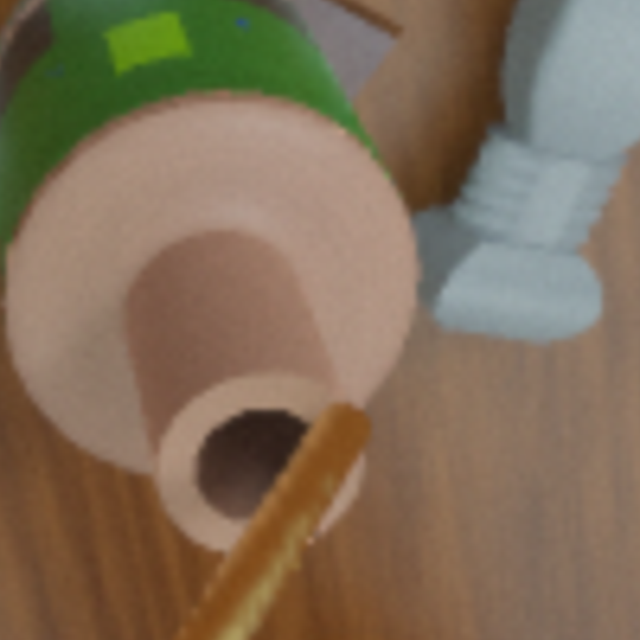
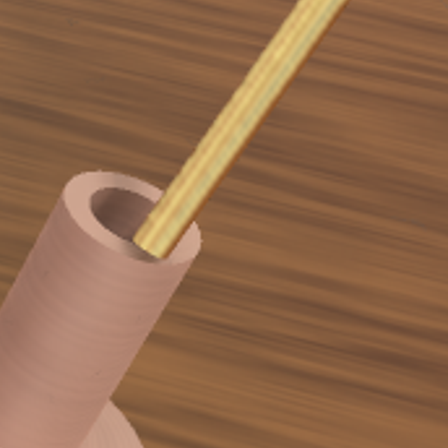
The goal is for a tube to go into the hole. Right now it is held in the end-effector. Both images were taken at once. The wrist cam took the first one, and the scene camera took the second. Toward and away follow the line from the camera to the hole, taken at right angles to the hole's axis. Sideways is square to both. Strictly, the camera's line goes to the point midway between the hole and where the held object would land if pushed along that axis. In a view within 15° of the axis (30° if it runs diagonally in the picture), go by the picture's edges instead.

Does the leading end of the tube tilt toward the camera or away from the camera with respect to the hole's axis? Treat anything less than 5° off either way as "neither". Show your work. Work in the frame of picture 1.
Leading end at (342, 428)
30 mm back along its center line: (246, 586)
If it were straight, that would be at (418, 623)
The difference has a component of 71.8 px toward the camera
At about 13.13 px/mm, that's 71.8 / 13.13 = 5.5 mm
Its rear end leans asin(5.5 / 30) = 11° that way, so its leading end points away from the camera
=> away

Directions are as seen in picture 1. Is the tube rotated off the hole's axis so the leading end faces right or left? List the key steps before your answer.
Leading end at (342, 428)
30 mm back along its center line: (246, 586)
If it were straight, that would be at (418, 623)
The difference has a component of 150.4 px left
At about 15.96 px/mm, that's 150.4 / 15.96 = 9.4 mm
Its rear end leans asin(9.4 / 30) = 18° that way, so its leading end points right
=> right

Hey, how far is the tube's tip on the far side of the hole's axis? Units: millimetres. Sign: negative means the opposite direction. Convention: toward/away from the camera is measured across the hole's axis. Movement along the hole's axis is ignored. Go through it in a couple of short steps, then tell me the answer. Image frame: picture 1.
Picture 1: leading end at (342, 428), hole at (259, 466)
Picture 2: leading end at (149, 248), hole at (132, 216)
Let g be the gap along the axis, d the offset away from picture 1's camera, and s the offset to the right in picture 1
s ≈ 6.6 mm
In picture 1 it looks -0.9 mm out along the axis: 0.46 g + 0.89 d - 0.03 s = -0.9
In picture 2 it looks -2.2 mm out along the axis: 0.86 g - 0.14 d - 0.5 s = -2.2
Solving: g = 1.1 mm, d = -1.3 mm
=> -1.3

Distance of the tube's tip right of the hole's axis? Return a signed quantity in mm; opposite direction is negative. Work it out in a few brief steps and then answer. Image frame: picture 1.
Leading end at (342, 428), hole at (259, 466)
Gap along the axis ≈ 1.1 mm
Pushed straight in, it lands at (340, 422)
Its miss has a component of 90.7 px right
Scale that way ≈ 13.64 px/mm
Offset = 90.7 / 13.64 = 6.6 mm
=> 6.6
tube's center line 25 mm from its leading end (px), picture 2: (291, 47)
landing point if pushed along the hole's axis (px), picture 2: (144, 256)

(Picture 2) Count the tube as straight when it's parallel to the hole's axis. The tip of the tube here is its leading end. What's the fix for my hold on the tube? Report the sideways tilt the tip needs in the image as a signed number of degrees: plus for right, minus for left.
5°

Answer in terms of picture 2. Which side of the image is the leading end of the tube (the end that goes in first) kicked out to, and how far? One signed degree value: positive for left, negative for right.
5°
